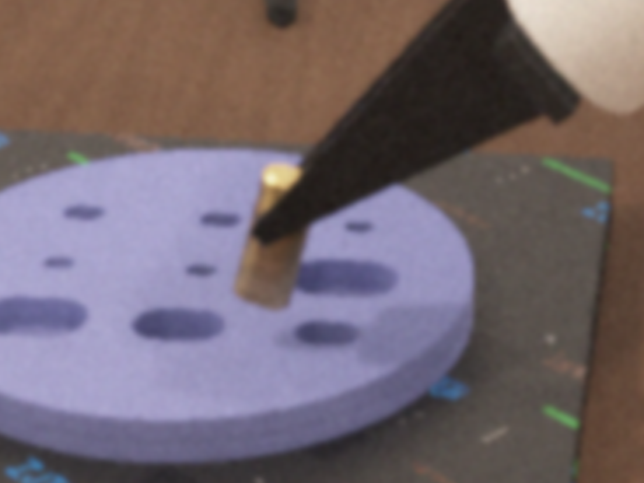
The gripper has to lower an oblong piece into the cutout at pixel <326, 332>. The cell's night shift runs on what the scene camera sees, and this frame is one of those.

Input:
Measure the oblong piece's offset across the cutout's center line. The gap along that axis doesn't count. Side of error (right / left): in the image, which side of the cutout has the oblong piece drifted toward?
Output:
Left
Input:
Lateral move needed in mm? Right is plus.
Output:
16.0 mm
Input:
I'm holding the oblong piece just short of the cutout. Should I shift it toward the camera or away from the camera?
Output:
I should shift it away from the camera.
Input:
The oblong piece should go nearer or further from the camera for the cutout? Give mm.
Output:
Further, 4.9 mm.
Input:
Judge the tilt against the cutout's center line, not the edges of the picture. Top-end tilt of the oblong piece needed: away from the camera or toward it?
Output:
The top end needs tilting 5° away from the camera.
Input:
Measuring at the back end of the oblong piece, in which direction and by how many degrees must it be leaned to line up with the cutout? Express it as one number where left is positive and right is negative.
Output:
+15°
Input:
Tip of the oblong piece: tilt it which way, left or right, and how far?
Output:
15° to the right
